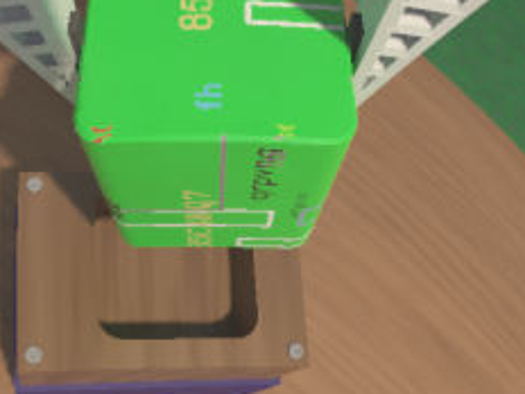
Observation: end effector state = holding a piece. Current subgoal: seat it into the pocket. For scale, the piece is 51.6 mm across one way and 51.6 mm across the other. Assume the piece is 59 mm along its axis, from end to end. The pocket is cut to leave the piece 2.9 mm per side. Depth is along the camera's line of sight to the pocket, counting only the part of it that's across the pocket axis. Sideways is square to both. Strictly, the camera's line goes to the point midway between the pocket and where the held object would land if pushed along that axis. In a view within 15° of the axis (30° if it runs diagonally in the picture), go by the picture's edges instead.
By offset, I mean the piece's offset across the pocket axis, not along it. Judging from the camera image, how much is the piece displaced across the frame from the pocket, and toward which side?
6.6 mm toward the left

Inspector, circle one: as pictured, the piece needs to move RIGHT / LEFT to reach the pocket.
Right

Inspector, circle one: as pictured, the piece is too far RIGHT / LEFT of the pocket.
Left

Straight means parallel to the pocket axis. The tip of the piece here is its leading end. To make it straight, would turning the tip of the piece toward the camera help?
Yes

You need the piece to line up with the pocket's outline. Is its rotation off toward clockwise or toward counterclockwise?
It's off toward clockwise.

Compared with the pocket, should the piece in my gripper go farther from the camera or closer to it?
It should go closer to the camera.

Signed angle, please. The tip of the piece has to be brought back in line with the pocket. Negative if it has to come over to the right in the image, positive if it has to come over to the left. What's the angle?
13°

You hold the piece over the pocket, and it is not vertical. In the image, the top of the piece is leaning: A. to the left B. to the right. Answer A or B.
A
